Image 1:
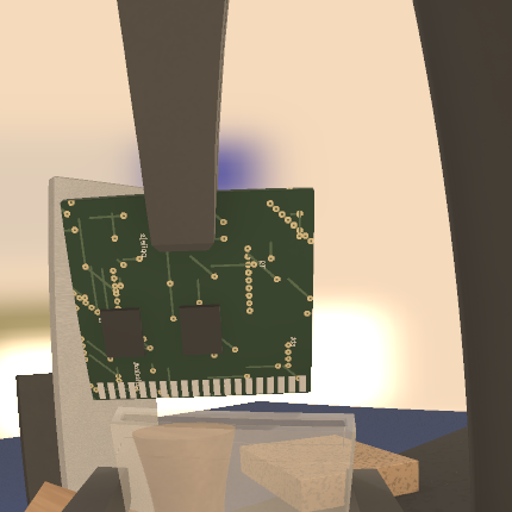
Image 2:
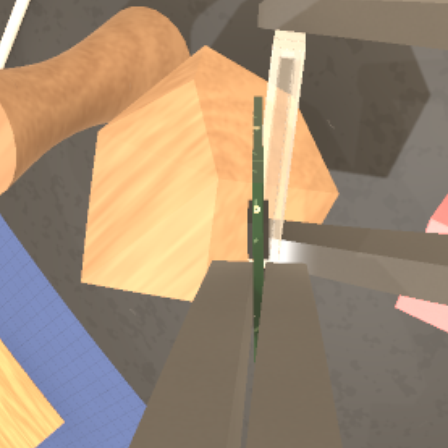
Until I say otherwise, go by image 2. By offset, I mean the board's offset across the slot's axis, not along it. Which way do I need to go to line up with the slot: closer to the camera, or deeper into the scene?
Closer to the camera.
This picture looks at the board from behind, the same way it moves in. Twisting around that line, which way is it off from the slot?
Counterclockwise.
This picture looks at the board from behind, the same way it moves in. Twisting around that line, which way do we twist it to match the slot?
Clockwise.
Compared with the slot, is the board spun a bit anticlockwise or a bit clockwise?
anticlockwise
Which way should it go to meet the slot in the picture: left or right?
Right
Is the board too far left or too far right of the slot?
left
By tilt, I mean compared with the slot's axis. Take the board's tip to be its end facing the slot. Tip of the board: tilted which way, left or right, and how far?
3° to the left
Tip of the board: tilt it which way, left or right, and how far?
3° to the right
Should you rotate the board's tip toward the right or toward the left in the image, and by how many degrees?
Toward the right, 3°
